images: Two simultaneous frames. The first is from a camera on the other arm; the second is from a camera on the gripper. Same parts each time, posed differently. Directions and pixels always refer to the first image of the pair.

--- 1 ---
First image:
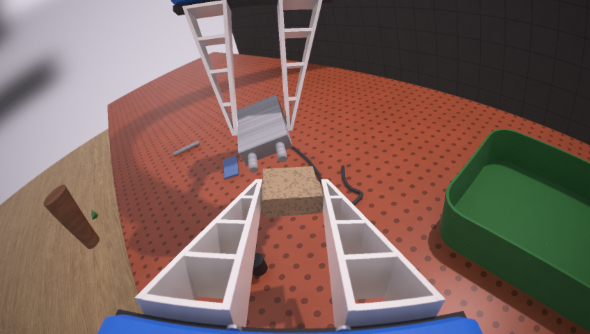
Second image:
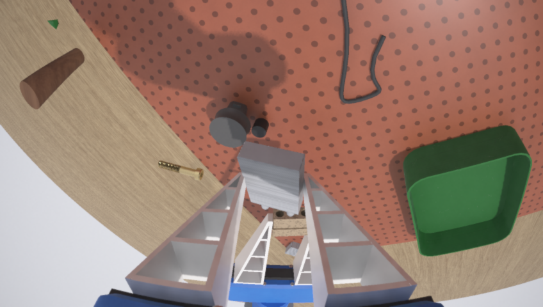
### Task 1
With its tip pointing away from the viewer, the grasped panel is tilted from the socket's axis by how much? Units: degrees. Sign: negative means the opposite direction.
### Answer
7
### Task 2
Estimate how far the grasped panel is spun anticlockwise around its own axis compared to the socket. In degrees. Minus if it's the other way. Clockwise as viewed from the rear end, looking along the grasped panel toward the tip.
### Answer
-20
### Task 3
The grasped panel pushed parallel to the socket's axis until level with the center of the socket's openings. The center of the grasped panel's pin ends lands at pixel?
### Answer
(268, 173)
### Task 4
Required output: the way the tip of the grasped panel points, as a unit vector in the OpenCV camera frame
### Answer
[0.18, 0.67, -0.72]
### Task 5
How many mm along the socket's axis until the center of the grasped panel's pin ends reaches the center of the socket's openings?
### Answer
9.8 mm

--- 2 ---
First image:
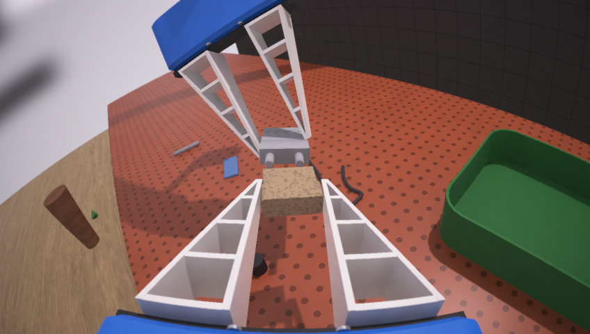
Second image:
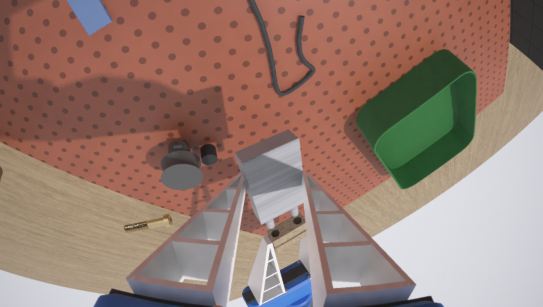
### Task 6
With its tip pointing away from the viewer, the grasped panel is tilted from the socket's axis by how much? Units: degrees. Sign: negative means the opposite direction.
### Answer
-14
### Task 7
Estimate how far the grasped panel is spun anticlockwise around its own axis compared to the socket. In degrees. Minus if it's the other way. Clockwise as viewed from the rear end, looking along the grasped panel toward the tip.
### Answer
0
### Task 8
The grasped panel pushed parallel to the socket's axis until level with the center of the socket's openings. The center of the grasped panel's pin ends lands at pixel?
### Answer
(286, 176)
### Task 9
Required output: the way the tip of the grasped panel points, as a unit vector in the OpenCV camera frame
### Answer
[0.03, 0.39, -0.92]
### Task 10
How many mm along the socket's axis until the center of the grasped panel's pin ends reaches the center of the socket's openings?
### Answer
14.2 mm

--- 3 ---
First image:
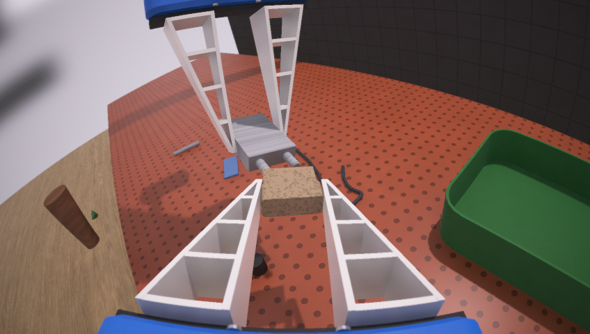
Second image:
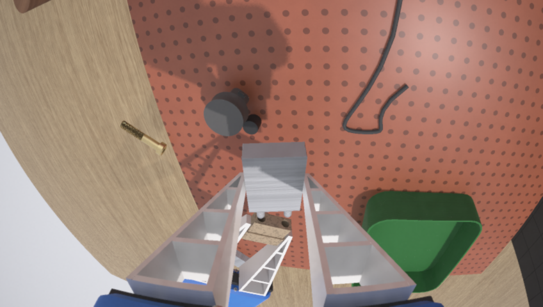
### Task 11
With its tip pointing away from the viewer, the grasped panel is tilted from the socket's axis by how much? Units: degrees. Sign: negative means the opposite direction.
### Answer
4
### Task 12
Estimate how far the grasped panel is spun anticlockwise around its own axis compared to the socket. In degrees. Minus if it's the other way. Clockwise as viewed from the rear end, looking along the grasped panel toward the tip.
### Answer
3
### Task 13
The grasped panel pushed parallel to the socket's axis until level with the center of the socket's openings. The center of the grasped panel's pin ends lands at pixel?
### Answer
(284, 176)
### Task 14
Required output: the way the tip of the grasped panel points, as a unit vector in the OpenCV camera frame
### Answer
[0.50, 0.53, -0.68]
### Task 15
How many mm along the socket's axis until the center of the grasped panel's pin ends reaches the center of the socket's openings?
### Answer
7.0 mm
